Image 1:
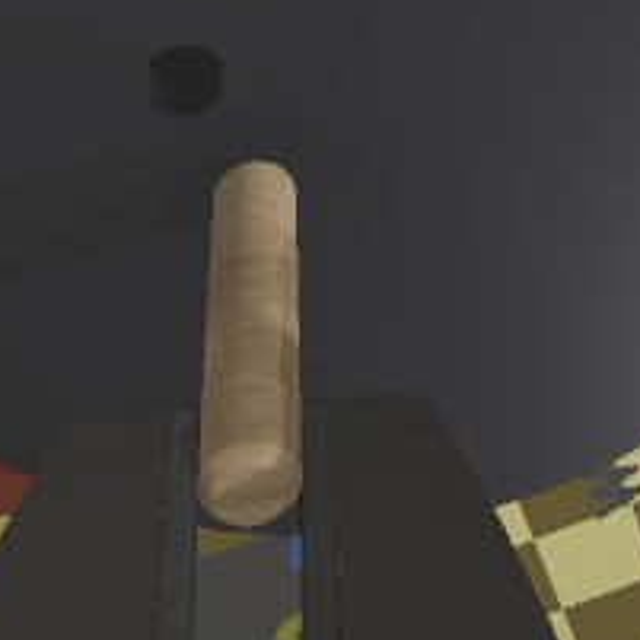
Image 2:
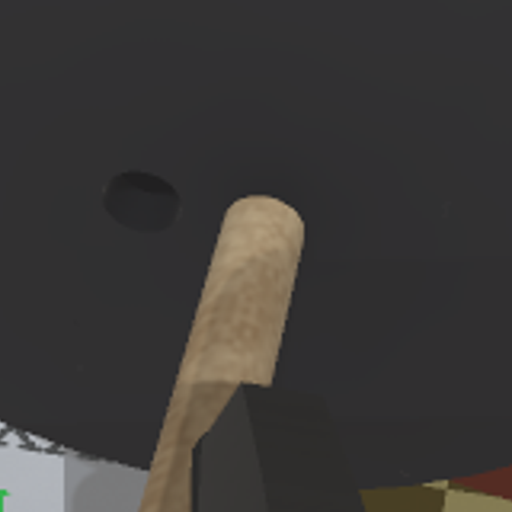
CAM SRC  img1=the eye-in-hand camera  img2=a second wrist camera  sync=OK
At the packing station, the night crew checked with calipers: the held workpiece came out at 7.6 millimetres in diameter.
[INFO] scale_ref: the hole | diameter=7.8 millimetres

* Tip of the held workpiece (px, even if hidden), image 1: [255, 188]
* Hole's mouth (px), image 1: [185, 81]
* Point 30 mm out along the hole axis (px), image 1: [159, 351]
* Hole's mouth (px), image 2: [141, 202]
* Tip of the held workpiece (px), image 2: [266, 219]
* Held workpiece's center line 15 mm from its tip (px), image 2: [228, 363]
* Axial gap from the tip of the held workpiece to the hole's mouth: 0.19 cm
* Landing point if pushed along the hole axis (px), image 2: [270, 202]
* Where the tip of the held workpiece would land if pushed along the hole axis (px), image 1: [255, 173]
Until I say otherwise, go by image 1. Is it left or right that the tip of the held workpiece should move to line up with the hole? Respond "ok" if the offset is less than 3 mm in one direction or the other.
Left
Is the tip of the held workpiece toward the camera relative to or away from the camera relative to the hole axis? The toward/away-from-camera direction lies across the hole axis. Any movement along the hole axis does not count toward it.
Away
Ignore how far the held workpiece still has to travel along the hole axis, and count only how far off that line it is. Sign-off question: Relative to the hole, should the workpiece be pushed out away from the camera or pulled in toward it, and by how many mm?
In toward the camera, 10.5 mm
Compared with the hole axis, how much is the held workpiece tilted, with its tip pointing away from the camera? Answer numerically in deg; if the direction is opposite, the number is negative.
1.1
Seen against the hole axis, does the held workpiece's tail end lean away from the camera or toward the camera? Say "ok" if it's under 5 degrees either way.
ok
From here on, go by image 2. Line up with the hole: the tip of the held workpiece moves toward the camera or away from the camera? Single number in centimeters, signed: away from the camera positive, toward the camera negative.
0.45
